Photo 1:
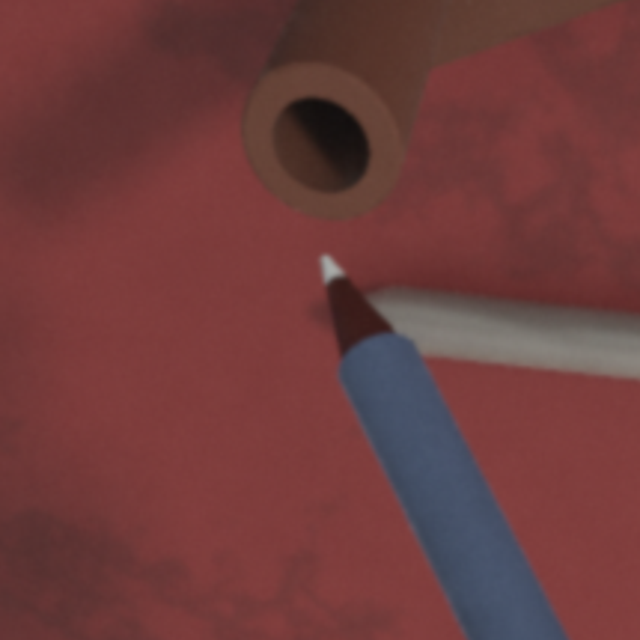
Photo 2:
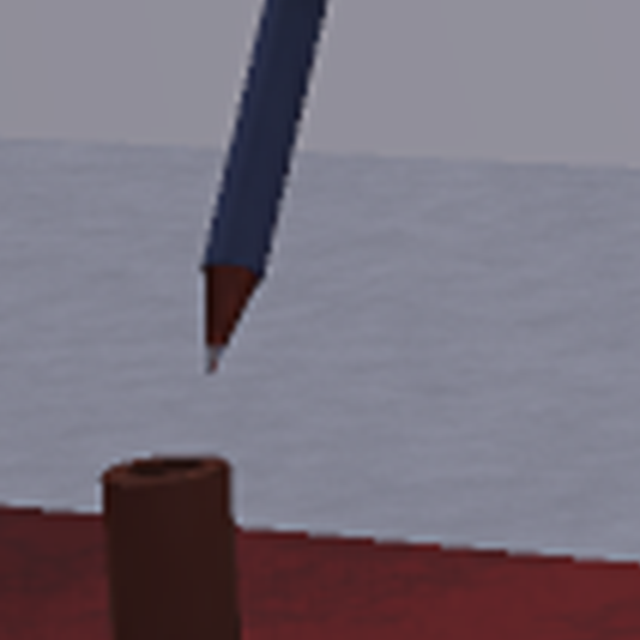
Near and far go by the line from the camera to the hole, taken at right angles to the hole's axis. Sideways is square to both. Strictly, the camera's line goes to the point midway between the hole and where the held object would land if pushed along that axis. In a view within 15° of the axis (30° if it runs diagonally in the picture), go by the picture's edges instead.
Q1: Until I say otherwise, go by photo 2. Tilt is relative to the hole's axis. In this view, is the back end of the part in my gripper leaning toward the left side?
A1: No

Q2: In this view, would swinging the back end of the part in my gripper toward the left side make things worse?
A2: No

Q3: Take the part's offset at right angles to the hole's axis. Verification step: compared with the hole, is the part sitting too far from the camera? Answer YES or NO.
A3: YES

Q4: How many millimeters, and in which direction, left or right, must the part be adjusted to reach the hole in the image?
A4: 5.6 mm, left

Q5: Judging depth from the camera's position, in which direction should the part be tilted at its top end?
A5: Toward the camera's position

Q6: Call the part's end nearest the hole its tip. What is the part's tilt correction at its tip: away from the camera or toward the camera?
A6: The tip needs 31° away from the camera.
